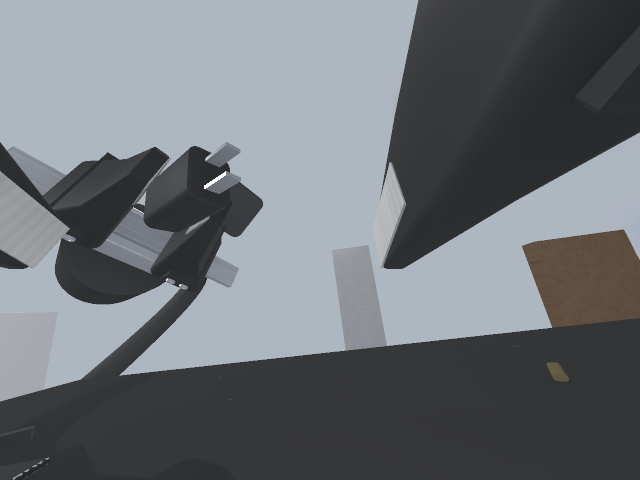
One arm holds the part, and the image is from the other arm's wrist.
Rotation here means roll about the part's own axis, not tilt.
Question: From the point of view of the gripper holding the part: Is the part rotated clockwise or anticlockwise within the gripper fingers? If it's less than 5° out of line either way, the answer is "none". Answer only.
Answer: clockwise
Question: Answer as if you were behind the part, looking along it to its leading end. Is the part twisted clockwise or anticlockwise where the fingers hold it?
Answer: clockwise
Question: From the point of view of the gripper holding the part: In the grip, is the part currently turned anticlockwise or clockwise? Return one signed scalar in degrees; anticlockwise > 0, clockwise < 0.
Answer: -25
